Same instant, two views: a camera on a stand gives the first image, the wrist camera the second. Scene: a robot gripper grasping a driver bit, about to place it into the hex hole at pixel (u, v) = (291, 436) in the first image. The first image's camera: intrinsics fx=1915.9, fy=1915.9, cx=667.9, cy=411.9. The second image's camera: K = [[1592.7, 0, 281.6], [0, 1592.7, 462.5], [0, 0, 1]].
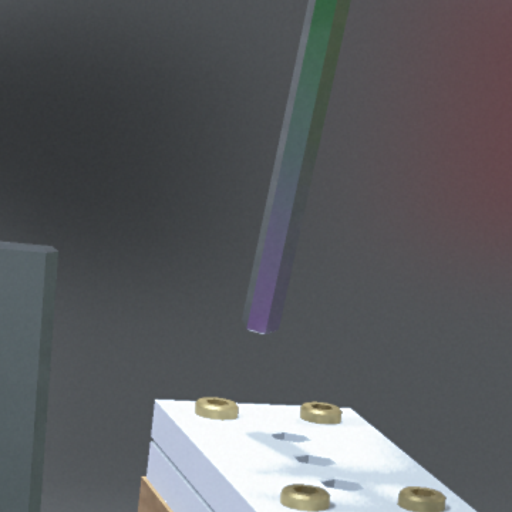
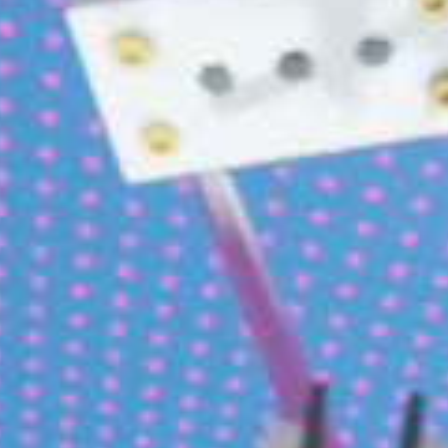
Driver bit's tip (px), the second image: (211, 183)
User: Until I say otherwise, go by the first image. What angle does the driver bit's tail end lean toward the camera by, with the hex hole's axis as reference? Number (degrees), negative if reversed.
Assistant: +16
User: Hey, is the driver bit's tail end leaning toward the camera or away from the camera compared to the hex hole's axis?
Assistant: Toward
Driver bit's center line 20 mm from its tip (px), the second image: (258, 300)
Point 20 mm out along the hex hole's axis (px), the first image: (314, 257)
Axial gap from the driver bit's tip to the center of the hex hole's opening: 11.8 mm
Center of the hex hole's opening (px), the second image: (215, 79)
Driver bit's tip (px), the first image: (259, 326)
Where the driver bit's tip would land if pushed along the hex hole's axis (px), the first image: (246, 431)
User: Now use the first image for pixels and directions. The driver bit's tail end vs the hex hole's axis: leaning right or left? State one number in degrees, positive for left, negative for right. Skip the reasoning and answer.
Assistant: -5
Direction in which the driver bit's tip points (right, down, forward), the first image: [-0.28, 0.85, 0.45]
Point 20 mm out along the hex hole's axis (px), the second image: (207, 197)
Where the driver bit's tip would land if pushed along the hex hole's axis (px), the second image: (215, 115)
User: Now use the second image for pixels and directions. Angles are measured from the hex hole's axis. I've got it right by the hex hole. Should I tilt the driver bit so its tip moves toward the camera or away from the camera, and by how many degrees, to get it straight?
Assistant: Tip toward the camera, 4°
